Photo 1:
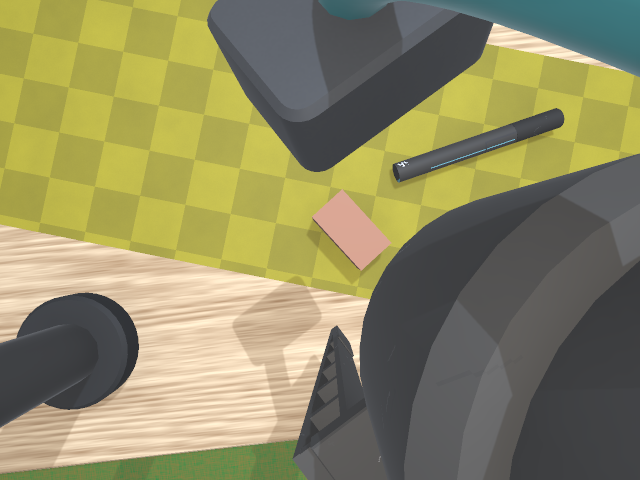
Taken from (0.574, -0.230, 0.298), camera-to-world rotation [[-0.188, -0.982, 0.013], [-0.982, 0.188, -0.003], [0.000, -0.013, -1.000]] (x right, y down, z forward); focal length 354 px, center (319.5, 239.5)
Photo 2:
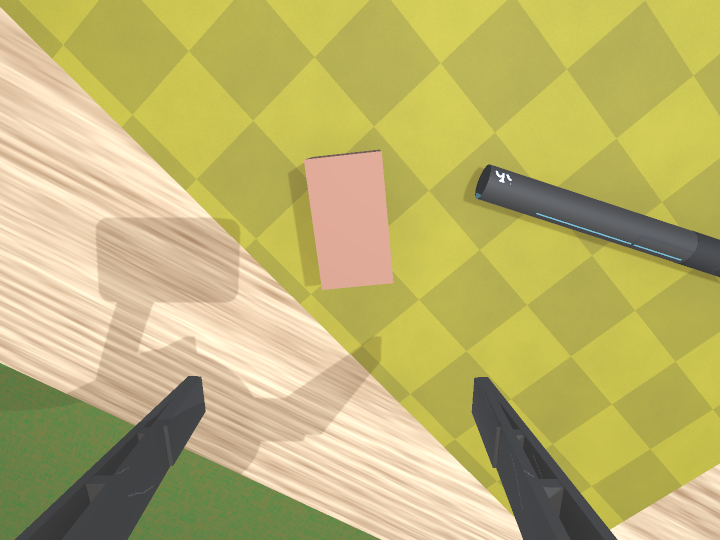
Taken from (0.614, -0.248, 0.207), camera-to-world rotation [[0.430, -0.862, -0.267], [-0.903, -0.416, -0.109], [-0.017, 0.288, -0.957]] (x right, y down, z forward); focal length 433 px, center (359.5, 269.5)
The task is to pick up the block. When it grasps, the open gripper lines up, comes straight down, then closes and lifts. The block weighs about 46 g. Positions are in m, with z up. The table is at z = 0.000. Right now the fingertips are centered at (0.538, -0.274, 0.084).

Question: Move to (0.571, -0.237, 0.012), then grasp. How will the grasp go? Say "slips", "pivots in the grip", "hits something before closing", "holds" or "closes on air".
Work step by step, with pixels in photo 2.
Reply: Open fingertips: (209, 219) and (402, 218)
Their height above the table: 0.012 m
Way in: clear.
The fingers overlap it by 0.018 m from their tips.
Width at the pads: 0.031 m
Once gripped, the pads press on it head-on.
Weight: about 46 g
Center of mass: (351, 217), 0.001 m horizontally from the middle of where it's gripped
The pads can hold that.
Answer: holds
